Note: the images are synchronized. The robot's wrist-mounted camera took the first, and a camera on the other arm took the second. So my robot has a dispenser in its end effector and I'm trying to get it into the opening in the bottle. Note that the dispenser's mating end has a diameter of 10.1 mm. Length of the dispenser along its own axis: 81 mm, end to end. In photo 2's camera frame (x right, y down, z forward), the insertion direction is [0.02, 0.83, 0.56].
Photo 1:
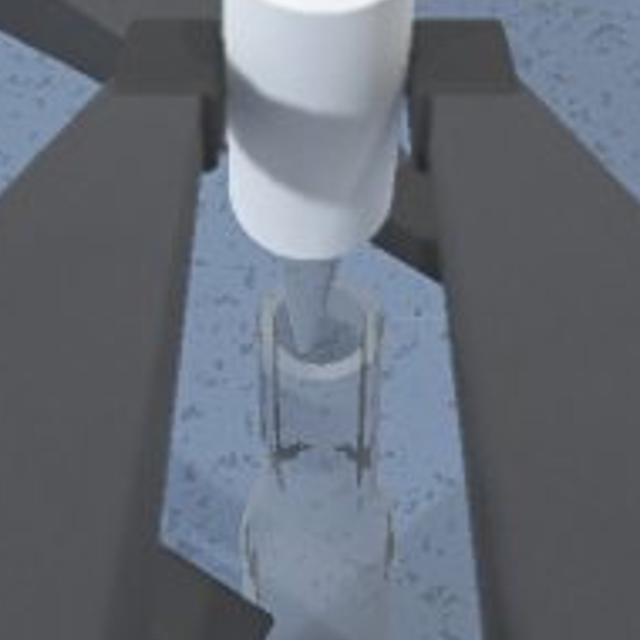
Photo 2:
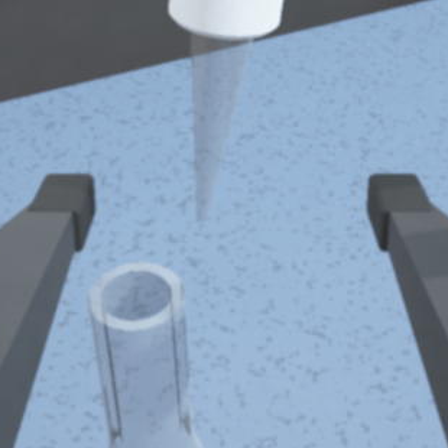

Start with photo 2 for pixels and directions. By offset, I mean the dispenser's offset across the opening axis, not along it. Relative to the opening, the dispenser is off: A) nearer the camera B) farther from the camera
B

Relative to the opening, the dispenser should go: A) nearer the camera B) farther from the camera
A
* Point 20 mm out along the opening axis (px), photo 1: (320, 229)
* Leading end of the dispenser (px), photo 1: (304, 345)
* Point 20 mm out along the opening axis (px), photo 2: (126, 206)
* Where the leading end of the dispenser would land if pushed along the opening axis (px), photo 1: (305, 407)
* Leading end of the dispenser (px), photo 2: (201, 218)
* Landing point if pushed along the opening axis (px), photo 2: (204, 276)
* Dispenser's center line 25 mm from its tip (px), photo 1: (308, 245)
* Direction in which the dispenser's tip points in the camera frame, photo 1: [-0.02, 0.61, 0.79]
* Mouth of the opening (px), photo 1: (319, 324)

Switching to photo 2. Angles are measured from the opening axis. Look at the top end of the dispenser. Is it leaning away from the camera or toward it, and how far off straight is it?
Away from the camera, 5 degrees

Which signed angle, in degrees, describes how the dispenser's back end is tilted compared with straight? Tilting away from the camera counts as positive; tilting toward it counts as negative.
+5°
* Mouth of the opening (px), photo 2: (136, 294)
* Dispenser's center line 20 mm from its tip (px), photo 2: (212, 115)

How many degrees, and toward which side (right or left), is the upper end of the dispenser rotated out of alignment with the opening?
8° to the right

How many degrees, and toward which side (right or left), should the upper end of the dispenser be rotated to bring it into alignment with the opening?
8° to the left
